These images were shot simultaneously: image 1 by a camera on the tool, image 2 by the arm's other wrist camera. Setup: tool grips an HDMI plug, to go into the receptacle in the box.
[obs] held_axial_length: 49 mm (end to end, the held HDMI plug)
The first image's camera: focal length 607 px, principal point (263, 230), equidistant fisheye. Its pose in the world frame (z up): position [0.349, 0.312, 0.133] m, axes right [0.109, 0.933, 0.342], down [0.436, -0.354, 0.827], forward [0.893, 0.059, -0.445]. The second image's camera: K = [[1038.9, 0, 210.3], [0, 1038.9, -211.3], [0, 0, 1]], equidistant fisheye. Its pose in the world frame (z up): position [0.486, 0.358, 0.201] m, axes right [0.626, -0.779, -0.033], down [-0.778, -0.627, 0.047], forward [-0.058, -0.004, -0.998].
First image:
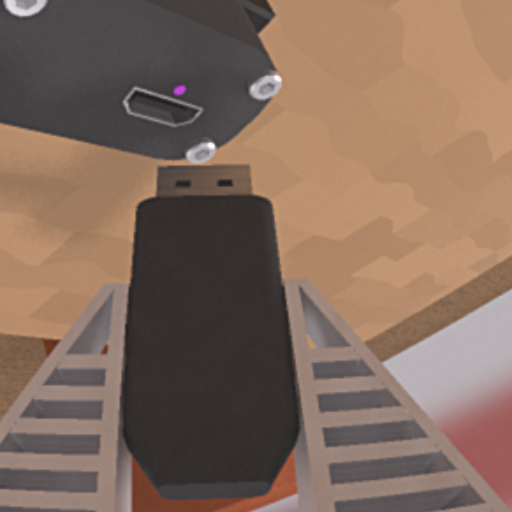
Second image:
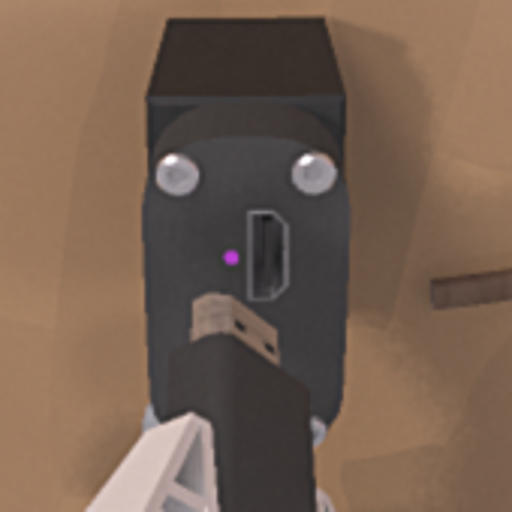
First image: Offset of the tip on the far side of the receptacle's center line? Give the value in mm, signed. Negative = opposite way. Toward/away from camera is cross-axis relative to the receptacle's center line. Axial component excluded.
-3
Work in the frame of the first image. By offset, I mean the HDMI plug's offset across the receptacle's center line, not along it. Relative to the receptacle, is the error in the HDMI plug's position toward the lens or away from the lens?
Toward the lens
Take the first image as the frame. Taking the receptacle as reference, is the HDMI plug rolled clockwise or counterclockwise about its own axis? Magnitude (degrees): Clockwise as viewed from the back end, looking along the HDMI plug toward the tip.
38° counterclockwise
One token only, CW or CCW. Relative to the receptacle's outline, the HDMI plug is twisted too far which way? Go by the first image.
CCW
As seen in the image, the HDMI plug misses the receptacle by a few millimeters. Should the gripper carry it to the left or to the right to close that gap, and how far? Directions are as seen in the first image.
To the left, 3 mm
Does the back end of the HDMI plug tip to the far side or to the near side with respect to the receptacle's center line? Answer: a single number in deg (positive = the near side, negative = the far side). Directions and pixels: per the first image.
+15
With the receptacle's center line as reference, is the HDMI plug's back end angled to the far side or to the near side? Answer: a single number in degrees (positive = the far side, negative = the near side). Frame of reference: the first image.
-15
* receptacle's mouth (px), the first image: (161, 109)
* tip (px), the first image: (203, 174)
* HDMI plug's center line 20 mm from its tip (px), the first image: (206, 278)
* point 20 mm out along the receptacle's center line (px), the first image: (193, 201)
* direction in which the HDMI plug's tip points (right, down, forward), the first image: [-0.08, -0.75, 0.66]
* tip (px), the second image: (240, 318)
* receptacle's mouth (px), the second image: (268, 256)
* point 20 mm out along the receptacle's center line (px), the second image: (270, 327)
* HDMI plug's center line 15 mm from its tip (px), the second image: (241, 411)
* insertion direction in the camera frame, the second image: [0.03, -0.05, 1.00]
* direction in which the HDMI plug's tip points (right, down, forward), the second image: [0.01, -0.39, 0.92]
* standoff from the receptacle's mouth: 18 mm
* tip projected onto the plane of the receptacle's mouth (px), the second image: (241, 256)
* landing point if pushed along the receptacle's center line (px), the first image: (174, 94)
